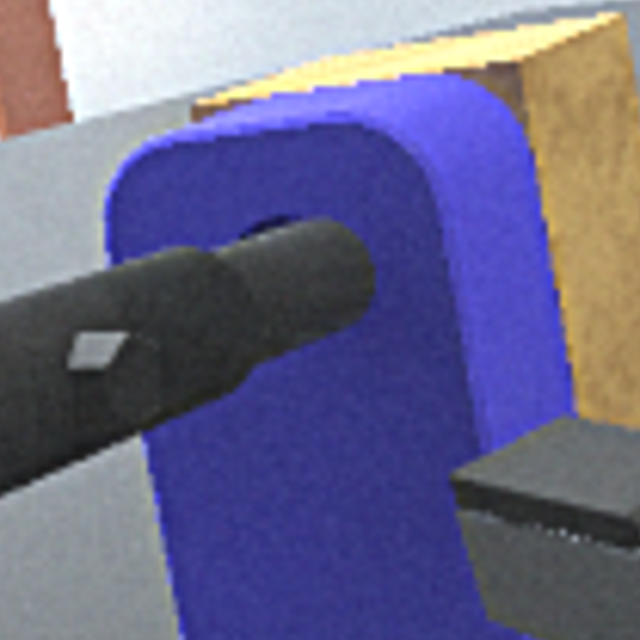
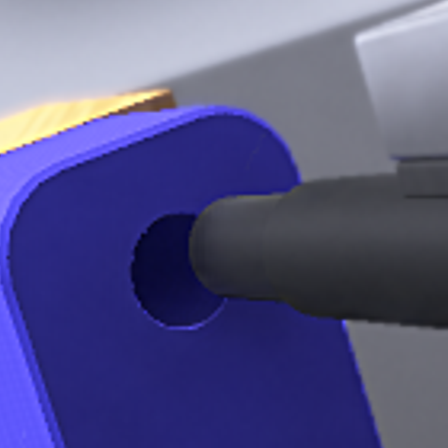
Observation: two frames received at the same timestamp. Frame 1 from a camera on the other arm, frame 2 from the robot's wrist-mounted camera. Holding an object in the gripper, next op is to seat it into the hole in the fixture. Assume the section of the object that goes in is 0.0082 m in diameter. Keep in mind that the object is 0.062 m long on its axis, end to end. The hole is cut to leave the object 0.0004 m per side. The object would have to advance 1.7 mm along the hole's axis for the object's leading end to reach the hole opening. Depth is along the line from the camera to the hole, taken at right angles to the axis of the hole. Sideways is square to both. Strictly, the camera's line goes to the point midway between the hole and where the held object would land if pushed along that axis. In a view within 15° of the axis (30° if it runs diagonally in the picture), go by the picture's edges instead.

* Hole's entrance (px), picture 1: [286, 280]
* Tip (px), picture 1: [327, 273]
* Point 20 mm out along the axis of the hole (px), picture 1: [156, 350]
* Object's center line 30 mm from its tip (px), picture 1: [75, 368]
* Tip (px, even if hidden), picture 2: [234, 247]
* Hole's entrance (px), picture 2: [182, 271]
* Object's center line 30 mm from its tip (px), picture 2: [409, 248]
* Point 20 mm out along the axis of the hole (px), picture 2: [315, 275]
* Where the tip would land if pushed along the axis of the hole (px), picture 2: [223, 247]
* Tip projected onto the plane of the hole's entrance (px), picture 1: [337, 268]

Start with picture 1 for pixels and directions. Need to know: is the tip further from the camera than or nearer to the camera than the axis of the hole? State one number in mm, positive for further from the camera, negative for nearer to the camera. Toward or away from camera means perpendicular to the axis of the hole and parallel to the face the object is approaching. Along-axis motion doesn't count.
-4.0

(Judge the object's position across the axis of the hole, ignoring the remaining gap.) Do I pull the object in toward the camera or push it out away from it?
Push it out away from the camera, 4.0 mm.

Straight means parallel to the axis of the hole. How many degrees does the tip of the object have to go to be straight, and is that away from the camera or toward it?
5°, away from the camera

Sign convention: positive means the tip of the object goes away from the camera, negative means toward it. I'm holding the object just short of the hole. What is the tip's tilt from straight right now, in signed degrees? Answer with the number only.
-5
